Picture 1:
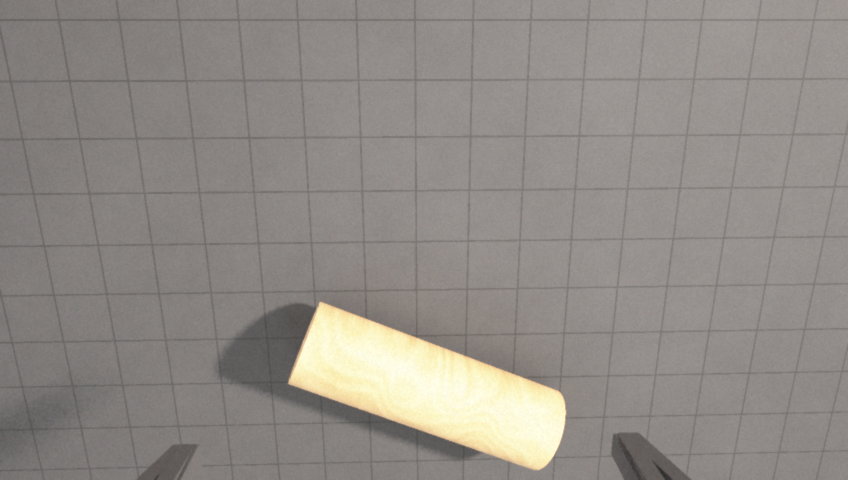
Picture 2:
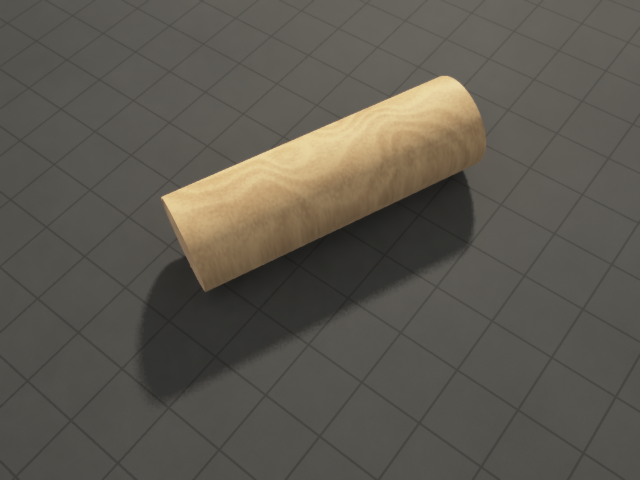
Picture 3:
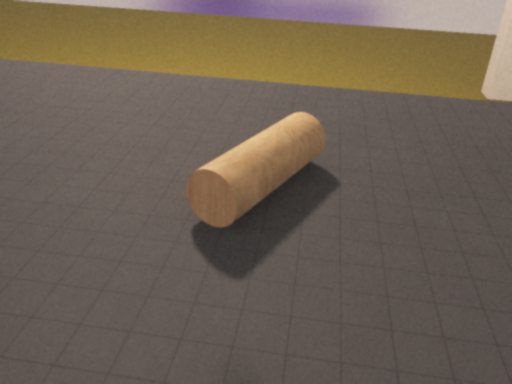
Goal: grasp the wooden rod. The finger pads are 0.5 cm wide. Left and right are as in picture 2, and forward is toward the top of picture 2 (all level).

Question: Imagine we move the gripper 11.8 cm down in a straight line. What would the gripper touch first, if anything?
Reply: Nothing
